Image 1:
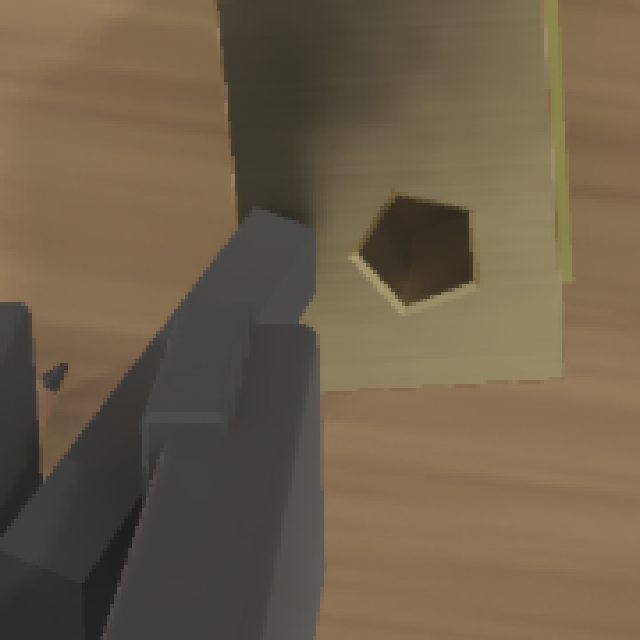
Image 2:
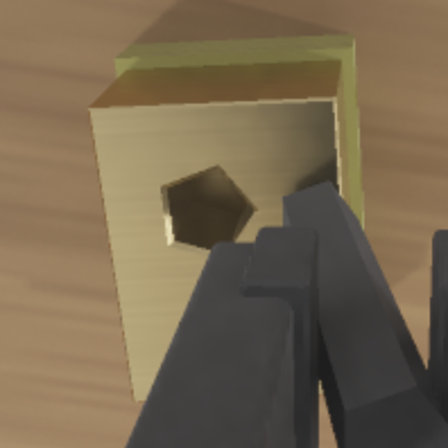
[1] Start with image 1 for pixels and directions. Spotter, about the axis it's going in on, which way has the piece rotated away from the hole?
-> Clockwise
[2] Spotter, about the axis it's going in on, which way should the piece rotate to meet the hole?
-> Counterclockwise
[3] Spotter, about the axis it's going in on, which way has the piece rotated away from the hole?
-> Clockwise
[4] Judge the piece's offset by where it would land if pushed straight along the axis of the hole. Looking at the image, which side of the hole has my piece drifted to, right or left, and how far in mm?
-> Left, 14.5 mm
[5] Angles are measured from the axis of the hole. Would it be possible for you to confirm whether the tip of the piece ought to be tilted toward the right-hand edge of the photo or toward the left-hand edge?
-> It ought to be tilted toward the left-hand edge.
